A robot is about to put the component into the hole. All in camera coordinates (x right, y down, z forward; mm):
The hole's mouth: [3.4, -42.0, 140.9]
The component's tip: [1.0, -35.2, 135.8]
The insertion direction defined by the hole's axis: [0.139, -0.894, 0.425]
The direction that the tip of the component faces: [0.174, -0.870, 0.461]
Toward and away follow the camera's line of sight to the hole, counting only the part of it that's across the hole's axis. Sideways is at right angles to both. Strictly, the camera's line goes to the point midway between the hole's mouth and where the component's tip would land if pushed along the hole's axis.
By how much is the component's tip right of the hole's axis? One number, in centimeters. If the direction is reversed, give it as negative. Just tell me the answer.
-0.14
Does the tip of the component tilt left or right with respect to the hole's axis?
right
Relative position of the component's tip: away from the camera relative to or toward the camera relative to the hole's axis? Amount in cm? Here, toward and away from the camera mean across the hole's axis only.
toward, 0.15 cm
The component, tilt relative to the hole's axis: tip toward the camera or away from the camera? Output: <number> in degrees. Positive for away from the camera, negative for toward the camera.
2
